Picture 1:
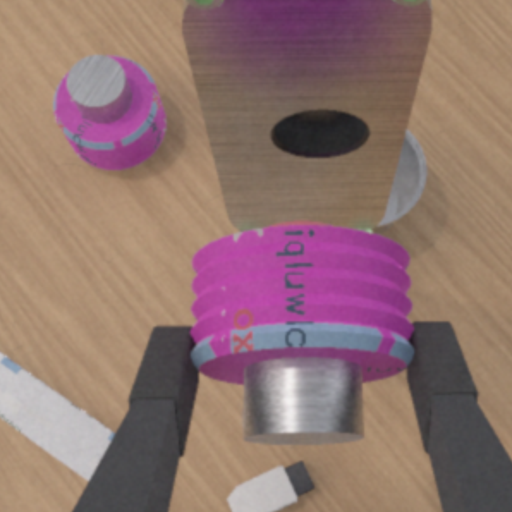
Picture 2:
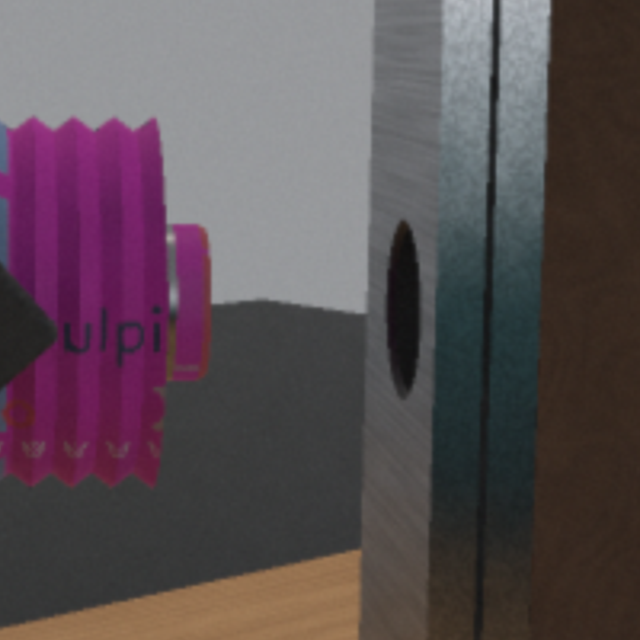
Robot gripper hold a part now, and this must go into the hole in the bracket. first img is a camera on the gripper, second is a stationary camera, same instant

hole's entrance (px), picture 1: [320, 135]
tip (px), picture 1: [300, 237]
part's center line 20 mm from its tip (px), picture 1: [302, 324]
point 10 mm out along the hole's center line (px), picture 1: [321, 175]
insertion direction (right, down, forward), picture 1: [-0.02, -0.97, 0.23]
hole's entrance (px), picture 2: [402, 309]
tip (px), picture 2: [203, 301]
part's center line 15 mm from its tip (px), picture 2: [87, 301]
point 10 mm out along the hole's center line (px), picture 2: [324, 309]
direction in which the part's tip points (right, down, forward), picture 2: [1.00, 0.01, 0.04]
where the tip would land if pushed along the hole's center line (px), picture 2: [395, 302]
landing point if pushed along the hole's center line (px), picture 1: [298, 135]
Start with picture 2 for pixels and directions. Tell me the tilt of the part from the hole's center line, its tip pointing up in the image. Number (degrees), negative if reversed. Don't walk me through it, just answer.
0.0
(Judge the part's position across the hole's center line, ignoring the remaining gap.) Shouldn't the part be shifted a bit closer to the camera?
Yes
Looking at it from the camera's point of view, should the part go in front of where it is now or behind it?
front
